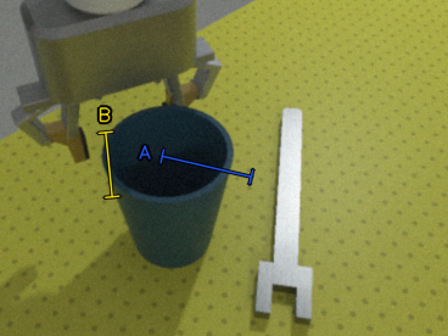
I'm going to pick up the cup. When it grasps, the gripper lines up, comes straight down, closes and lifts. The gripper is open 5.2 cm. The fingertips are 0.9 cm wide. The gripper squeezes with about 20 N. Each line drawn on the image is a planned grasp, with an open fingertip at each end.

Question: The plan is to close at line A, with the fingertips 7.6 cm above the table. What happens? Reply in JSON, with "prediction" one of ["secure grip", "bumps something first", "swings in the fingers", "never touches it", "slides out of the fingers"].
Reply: {"prediction": "secure grip"}
